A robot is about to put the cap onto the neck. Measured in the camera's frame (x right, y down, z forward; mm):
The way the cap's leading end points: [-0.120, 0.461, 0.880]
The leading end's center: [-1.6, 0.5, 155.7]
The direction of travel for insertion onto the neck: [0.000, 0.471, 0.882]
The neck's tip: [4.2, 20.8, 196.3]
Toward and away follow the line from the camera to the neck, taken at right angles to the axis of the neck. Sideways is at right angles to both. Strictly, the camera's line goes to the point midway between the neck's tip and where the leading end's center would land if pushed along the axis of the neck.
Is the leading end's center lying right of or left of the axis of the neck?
left
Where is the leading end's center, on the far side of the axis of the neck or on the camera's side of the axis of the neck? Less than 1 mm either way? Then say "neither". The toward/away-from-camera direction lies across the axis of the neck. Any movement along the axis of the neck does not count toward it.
camera's side
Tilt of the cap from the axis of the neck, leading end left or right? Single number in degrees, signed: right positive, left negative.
-7
